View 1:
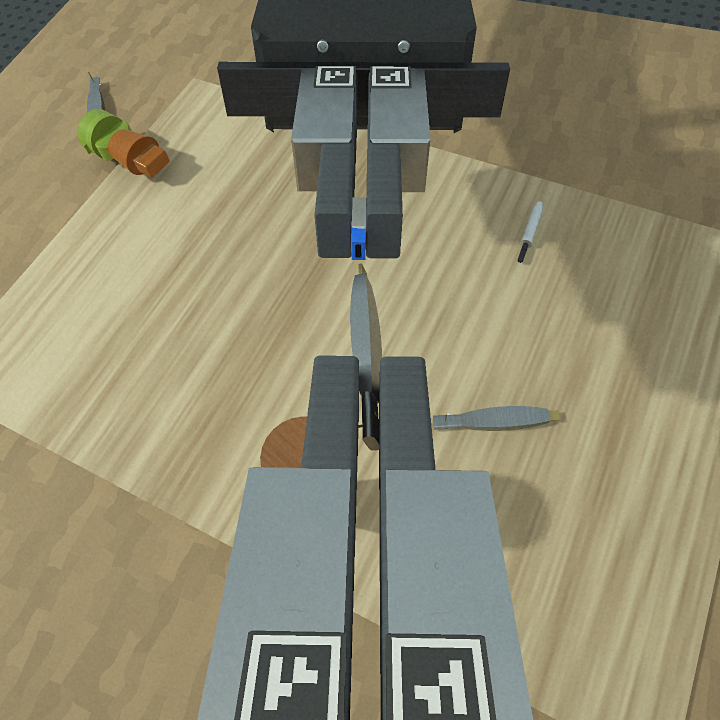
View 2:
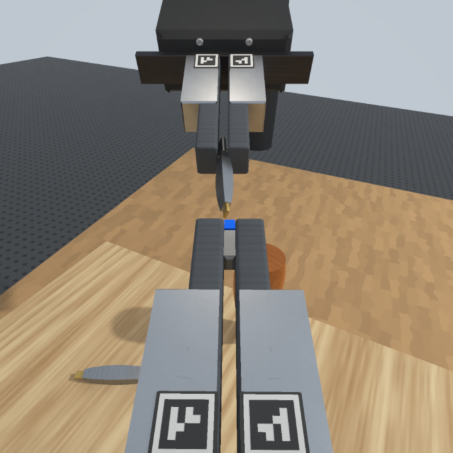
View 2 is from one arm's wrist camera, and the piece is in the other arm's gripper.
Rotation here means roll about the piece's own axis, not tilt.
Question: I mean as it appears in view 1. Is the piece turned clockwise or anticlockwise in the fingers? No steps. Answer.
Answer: Anticlockwise
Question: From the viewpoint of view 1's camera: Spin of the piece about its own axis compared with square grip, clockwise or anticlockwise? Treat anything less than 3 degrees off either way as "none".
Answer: Anticlockwise
